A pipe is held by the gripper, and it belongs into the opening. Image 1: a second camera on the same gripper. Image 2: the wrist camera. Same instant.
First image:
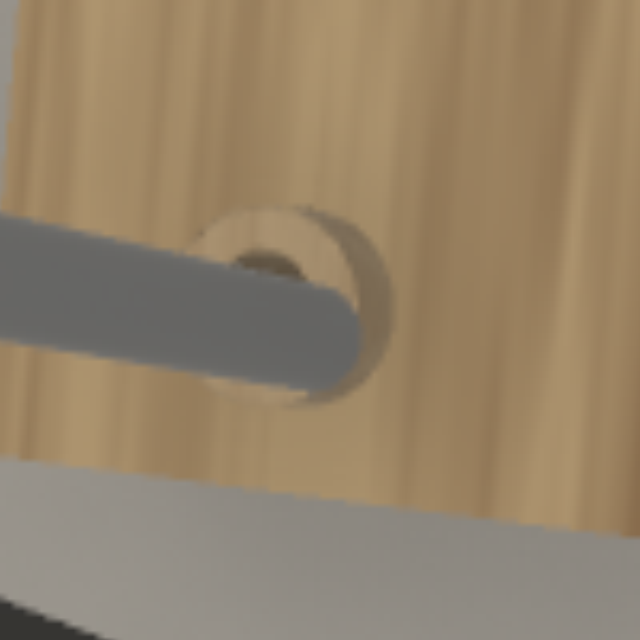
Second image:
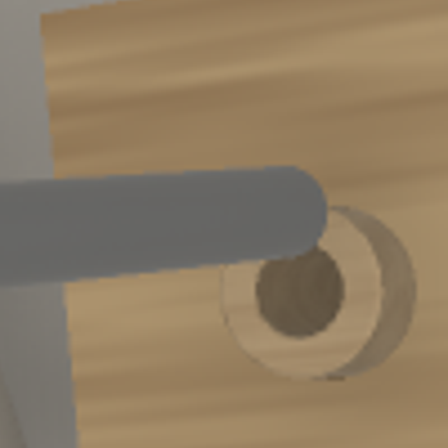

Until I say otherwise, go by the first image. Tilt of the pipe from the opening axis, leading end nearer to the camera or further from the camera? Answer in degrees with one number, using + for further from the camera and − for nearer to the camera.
-4
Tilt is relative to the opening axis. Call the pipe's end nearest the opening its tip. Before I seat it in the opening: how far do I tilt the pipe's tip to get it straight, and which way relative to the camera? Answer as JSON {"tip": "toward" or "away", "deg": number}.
{"tip": "away", "deg": 4}
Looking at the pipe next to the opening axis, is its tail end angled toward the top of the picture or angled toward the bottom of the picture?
up
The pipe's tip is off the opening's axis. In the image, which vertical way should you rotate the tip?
Up
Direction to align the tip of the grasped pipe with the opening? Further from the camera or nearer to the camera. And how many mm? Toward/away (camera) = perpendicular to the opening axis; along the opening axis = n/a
further, 5.8 mm
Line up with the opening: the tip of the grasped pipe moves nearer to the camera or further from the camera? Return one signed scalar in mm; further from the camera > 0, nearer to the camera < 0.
5.8
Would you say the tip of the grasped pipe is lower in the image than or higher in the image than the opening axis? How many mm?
lower, 2.0 mm
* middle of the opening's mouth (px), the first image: [259, 305]
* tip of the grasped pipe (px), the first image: [312, 338]
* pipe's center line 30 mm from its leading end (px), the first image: [96, 295]
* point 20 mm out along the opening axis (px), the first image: [138, 300]
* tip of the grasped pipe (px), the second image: [285, 211]
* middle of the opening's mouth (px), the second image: [297, 290]
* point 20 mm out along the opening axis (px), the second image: [188, 286]
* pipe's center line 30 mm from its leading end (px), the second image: [88, 228]
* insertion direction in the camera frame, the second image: [0.53, 0.05, 0.85]
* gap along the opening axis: 4.8 mm
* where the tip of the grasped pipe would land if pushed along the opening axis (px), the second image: [310, 214]
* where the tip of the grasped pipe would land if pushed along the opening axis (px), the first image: [338, 339]
